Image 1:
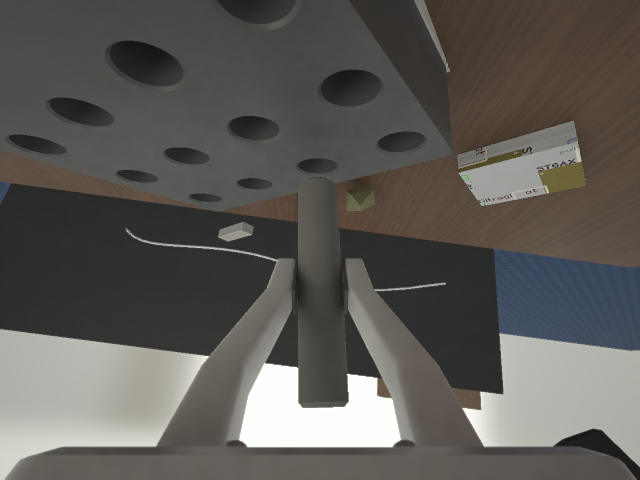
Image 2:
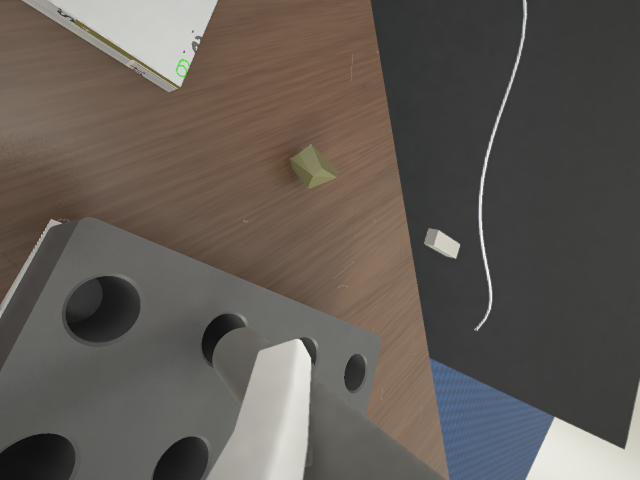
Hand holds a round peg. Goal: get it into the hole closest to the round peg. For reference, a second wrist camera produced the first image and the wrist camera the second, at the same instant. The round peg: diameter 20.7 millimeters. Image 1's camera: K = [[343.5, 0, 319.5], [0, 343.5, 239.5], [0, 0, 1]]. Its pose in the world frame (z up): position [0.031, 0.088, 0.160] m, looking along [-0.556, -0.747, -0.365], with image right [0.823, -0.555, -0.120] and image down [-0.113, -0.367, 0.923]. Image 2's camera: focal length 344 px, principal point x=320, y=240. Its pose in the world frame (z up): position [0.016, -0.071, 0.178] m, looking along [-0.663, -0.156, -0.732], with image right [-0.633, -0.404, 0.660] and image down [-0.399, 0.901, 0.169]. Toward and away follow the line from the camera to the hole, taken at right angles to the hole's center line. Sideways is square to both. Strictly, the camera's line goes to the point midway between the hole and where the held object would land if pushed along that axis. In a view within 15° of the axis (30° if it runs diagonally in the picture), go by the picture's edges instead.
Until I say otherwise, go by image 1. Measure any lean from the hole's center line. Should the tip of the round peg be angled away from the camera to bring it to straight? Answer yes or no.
no
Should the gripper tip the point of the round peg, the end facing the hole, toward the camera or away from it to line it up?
Toward the camera
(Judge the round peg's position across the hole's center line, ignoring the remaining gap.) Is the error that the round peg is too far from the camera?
No
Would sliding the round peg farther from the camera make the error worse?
No
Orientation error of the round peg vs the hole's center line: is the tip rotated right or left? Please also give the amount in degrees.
left, 1°
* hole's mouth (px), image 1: x=317, y=167
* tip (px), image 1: x=317, y=186
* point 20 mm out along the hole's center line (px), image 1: x=317, y=201
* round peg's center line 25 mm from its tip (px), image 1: x=318, y=226
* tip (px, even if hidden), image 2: x=237, y=352
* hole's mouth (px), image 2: x=227, y=339
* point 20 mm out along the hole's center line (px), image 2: x=255, y=348
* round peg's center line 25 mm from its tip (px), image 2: x=263, y=379
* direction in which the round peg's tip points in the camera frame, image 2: [-0.55, -0.09, 0.83]
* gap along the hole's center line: 12.3 mm
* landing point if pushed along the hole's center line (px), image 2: x=220, y=346
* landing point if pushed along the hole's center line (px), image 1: x=317, y=164
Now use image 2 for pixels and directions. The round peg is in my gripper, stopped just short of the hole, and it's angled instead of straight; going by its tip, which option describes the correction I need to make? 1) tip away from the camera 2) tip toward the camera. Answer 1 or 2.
2
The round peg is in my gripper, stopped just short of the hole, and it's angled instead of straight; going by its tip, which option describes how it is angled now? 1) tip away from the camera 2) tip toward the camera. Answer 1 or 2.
1
